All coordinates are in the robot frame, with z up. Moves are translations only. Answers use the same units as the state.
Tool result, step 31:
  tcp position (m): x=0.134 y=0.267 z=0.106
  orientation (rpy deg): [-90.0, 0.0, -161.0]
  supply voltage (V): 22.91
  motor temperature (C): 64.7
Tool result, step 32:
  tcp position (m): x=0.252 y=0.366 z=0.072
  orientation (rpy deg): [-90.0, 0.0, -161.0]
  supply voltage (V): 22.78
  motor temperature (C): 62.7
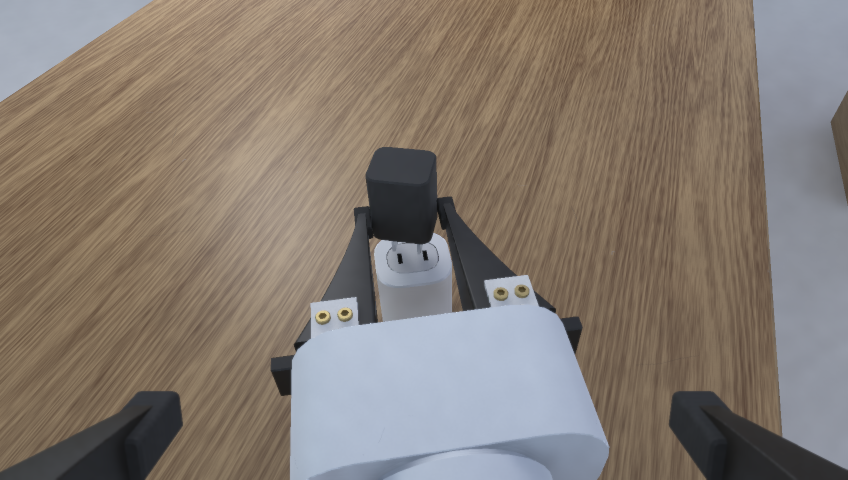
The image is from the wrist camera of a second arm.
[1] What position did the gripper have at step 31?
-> x=0.134 y=0.267 z=0.106
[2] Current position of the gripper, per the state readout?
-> x=0.252 y=0.366 z=0.072
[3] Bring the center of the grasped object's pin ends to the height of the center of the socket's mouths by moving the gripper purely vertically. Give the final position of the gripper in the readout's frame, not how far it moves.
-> x=0.252 y=0.366 z=0.070
